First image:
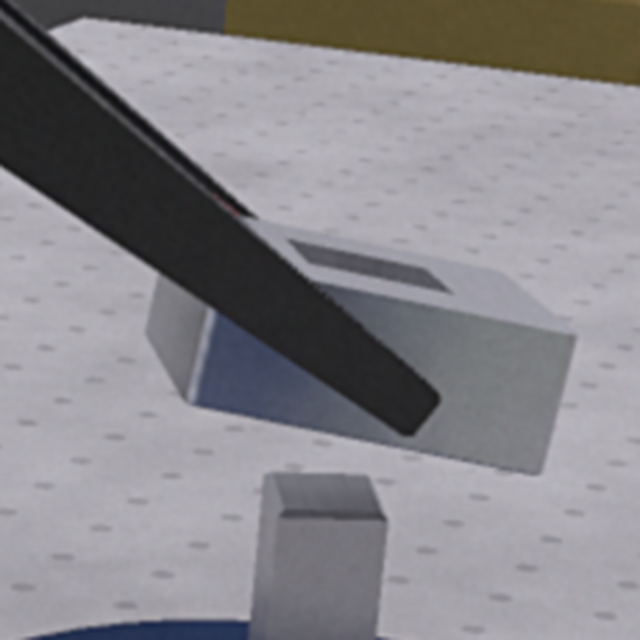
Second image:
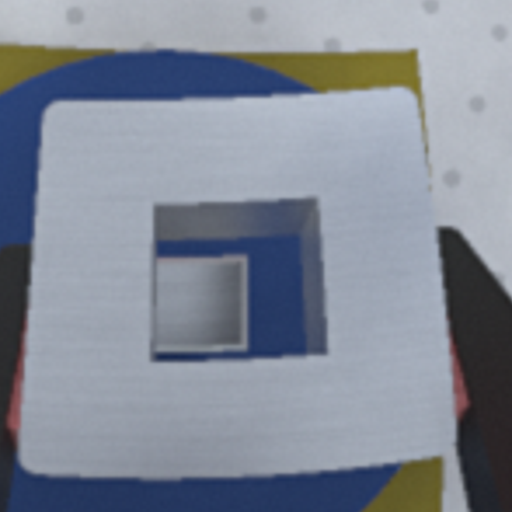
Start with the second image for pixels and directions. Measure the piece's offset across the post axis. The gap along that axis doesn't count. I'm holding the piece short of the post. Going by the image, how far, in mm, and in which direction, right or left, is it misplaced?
2 mm, right
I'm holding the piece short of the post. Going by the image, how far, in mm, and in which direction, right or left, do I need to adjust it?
2 mm, left
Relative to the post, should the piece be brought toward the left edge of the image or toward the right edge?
It should be brought toward the left edge.
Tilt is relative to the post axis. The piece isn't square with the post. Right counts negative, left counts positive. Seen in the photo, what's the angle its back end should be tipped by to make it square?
-8.5°
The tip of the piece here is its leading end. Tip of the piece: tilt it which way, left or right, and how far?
8.5° to the left
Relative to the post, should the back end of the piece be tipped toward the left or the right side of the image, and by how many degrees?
Toward the right side, 8.5 degrees
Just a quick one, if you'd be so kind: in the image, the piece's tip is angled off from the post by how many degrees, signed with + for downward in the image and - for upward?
+10.1°
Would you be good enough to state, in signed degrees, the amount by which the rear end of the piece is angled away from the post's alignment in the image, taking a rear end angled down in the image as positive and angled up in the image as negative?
-10.1°
